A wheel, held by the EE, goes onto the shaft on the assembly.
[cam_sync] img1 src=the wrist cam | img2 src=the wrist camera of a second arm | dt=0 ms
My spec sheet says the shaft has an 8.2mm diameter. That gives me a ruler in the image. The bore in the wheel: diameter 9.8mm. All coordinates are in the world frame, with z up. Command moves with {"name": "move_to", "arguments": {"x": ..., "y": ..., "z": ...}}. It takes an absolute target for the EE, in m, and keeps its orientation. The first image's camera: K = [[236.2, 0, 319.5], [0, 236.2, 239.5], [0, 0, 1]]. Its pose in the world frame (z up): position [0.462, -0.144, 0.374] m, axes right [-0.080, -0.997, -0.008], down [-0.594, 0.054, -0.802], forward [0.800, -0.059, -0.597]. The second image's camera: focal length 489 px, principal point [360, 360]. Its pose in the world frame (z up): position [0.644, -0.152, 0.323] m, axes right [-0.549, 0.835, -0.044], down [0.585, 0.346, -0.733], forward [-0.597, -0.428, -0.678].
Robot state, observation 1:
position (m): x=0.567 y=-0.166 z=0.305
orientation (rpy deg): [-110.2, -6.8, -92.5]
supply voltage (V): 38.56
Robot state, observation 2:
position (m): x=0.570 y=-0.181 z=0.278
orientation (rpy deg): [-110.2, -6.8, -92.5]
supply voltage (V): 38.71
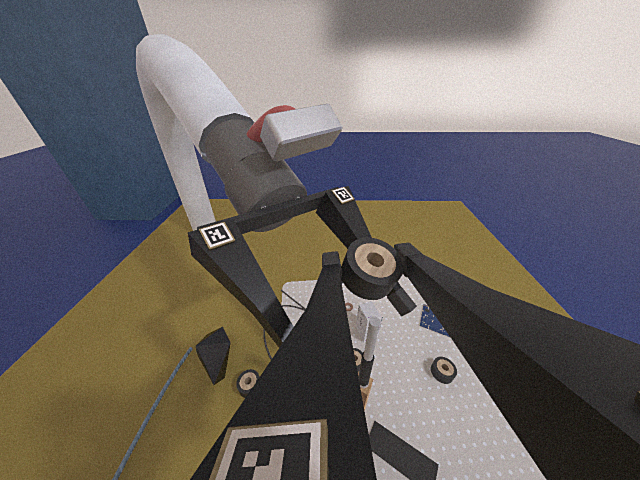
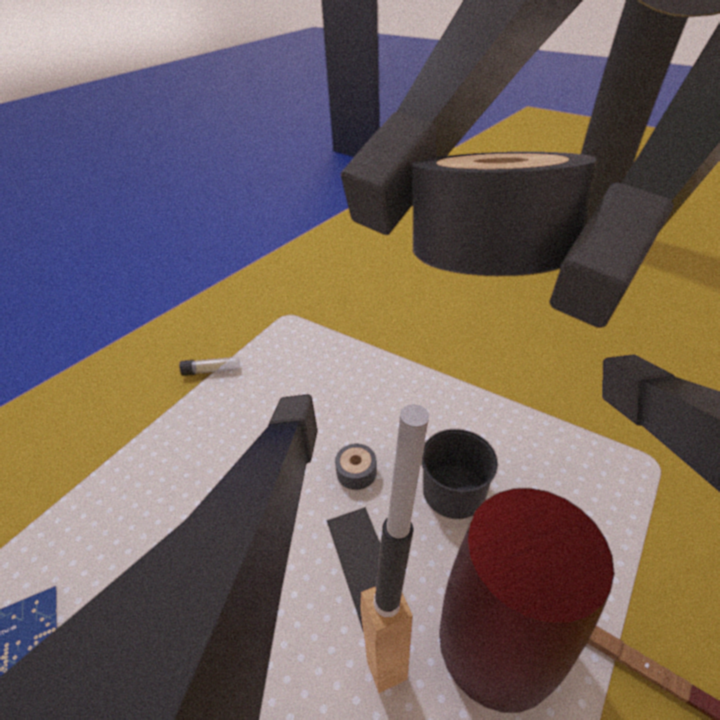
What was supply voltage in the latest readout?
38.71 V

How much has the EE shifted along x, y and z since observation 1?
x=0.003 y=-0.015 z=-0.027

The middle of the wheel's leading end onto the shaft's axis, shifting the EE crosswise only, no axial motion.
{"name": "move_to", "arguments": {"x": 0.571, "y": -0.192, "z": 0.279}}

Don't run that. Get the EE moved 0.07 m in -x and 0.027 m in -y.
{"name": "move_to", "arguments": {"x": 0.500, "y": -0.208, "z": 0.278}}
